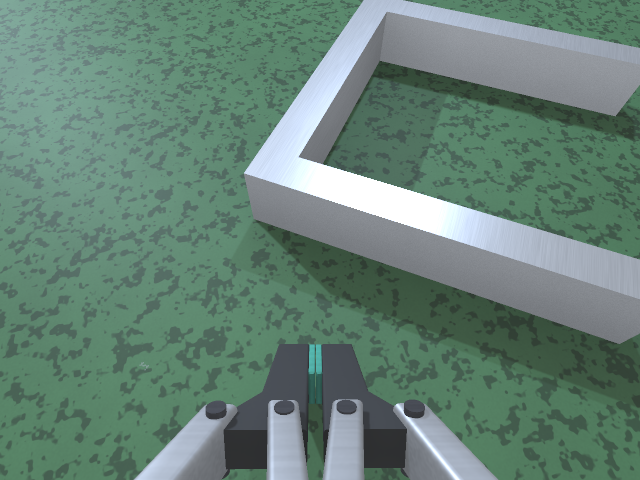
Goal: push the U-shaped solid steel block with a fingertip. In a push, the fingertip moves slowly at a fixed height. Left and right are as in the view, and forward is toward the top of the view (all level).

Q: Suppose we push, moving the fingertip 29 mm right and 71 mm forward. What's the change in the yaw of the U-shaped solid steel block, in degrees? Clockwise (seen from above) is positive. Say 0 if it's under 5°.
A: 0

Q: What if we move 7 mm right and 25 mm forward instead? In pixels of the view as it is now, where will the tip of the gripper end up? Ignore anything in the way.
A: (337, 286)

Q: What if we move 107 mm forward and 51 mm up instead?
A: (317, 13)

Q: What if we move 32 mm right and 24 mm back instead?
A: (430, 443)

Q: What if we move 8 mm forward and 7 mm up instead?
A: (315, 324)

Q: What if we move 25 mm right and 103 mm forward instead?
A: (371, 132)
